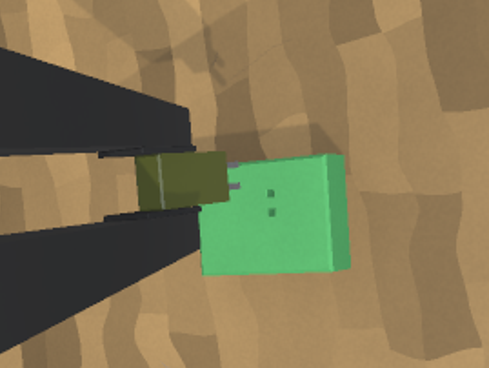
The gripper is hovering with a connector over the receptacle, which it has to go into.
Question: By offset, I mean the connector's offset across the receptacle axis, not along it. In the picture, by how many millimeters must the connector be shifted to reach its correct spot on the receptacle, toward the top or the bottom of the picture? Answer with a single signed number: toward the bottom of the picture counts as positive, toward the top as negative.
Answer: +4.8 mm

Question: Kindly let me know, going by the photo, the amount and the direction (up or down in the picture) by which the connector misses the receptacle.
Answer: Up, 4.8 mm

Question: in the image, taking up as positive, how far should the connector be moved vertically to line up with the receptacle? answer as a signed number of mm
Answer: -4.8 mm

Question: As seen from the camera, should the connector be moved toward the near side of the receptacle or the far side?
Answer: far

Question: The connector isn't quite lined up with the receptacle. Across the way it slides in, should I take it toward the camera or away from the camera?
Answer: away

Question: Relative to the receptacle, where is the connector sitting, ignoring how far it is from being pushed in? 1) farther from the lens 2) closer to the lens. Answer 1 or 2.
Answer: 2

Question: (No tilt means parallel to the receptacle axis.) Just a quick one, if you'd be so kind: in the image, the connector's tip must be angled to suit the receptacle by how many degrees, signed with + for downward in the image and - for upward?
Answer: +3°
